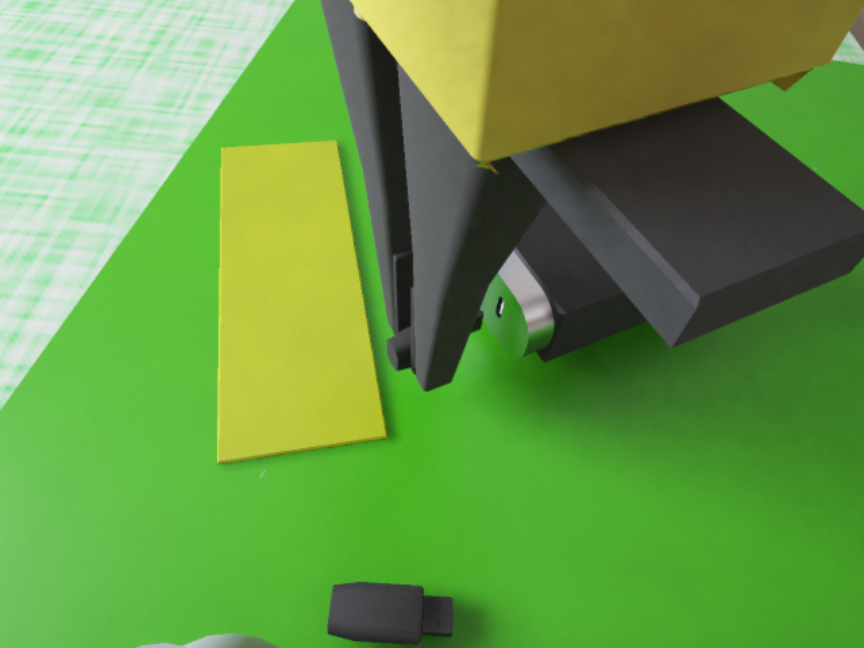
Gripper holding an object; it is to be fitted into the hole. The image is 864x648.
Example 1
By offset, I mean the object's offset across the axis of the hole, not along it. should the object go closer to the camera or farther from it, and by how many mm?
farther from the camera, 1.5 mm

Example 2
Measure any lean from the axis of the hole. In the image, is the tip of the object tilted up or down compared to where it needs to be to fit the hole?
up

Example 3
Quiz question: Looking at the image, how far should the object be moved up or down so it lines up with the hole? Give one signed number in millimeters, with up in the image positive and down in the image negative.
+1.2 mm
